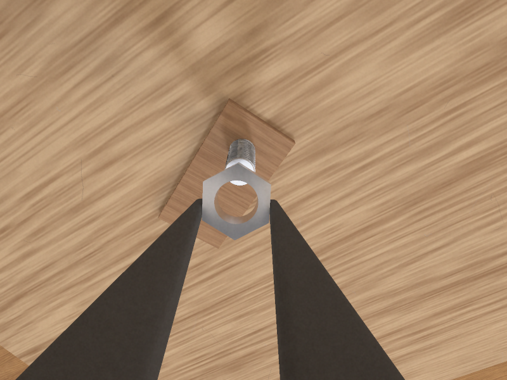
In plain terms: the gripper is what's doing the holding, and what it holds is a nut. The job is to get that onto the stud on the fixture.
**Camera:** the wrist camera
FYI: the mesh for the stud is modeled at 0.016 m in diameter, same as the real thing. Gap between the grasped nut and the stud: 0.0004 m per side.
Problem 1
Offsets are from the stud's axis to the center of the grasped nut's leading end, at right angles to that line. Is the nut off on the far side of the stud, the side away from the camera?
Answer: No
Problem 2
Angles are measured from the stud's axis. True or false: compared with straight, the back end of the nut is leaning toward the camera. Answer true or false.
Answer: true
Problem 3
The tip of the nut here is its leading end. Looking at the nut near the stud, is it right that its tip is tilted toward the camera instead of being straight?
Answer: No
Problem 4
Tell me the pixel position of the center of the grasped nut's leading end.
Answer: (237, 197)
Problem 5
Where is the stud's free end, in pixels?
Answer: (239, 172)
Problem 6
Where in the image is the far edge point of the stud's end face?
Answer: (238, 185)
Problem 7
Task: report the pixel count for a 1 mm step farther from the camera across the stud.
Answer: 1.8
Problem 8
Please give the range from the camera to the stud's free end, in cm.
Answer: 16.6 cm
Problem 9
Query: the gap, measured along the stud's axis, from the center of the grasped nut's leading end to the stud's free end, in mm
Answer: 30.2 mm
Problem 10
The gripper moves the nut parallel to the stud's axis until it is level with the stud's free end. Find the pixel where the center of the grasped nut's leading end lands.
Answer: (240, 169)
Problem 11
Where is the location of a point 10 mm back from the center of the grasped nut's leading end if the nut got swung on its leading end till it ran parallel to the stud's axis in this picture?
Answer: (236, 209)
